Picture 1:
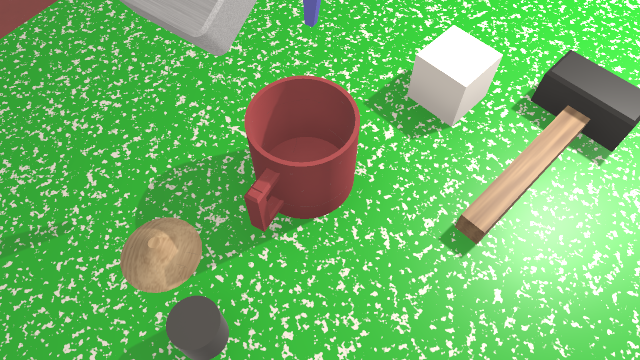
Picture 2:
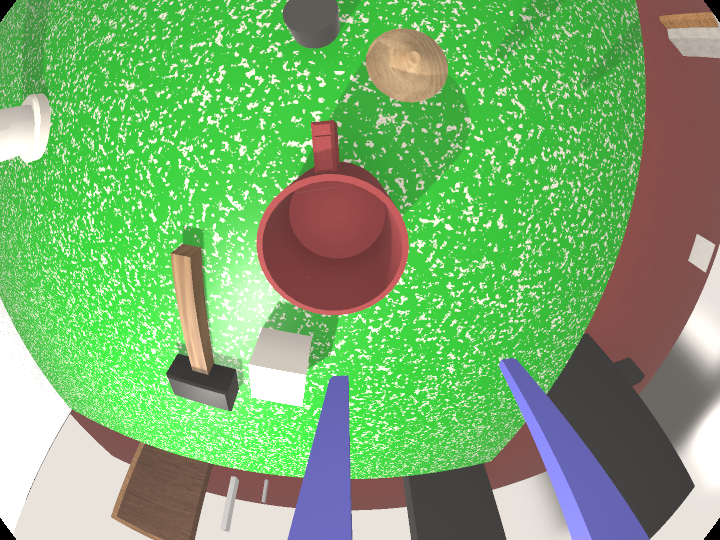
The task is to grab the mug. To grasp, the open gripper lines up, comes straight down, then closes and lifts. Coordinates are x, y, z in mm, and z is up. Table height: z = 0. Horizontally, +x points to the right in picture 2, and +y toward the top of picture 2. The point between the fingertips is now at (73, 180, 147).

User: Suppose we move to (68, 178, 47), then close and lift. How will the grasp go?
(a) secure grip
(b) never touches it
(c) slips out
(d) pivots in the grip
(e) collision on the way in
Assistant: a

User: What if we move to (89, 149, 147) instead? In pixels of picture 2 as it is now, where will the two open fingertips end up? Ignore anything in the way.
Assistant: (385, 419) and (505, 400)

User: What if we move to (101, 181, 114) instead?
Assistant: (407, 320) and (518, 310)

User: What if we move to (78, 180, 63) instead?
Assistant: (355, 272) and (449, 269)

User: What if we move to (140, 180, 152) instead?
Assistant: (514, 371) and (604, 346)
